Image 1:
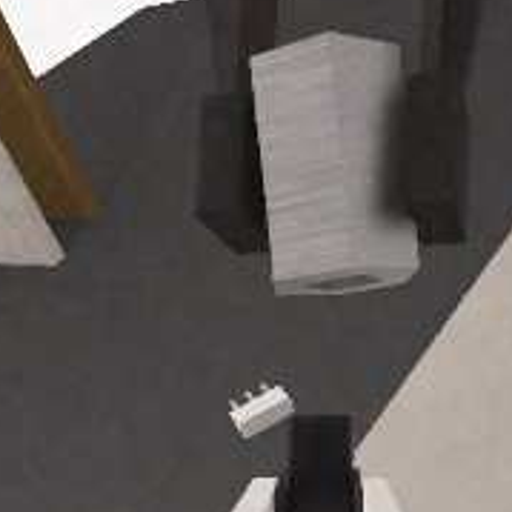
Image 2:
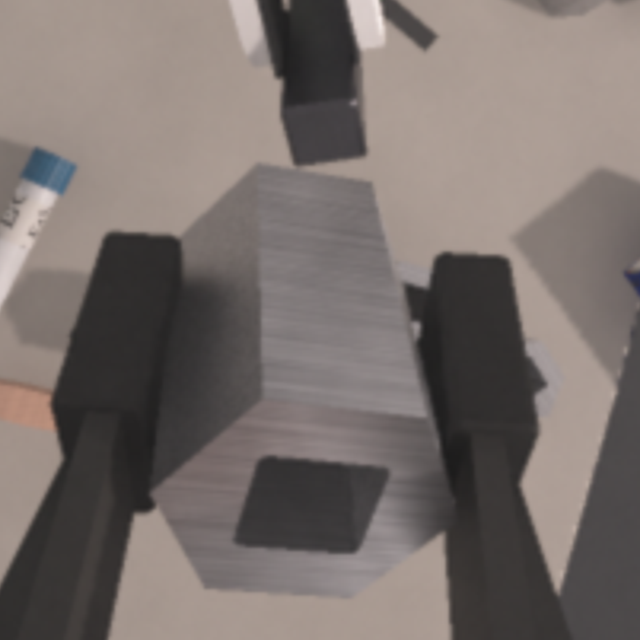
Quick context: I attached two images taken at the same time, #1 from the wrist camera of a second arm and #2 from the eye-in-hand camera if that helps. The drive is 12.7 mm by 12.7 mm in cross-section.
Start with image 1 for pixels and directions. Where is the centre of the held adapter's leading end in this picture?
(344, 283)
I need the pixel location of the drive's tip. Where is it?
(321, 417)
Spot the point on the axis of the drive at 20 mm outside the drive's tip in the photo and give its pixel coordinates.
(322, 315)
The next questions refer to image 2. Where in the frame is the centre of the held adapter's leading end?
(291, 251)
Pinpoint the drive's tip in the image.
(324, 137)
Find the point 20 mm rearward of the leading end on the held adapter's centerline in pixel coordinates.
(299, 359)
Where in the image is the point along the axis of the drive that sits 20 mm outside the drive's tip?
(323, 224)
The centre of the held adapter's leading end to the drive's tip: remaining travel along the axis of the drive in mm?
25.9 mm
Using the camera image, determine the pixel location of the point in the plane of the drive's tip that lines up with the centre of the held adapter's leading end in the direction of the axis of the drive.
(297, 135)
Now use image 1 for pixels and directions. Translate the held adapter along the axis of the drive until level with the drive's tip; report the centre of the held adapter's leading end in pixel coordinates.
(343, 416)
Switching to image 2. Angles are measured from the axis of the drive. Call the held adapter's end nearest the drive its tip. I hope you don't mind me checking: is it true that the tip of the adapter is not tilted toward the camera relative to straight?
Yes
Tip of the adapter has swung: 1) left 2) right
1
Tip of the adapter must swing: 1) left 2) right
2
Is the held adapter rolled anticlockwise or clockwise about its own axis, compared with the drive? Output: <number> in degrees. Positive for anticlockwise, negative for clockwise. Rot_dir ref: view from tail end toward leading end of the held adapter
-25
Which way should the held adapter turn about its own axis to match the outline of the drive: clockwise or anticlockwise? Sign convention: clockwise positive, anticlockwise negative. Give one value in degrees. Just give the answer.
-25
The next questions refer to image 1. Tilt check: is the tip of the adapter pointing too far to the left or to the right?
right
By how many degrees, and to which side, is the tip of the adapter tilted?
6° to the right
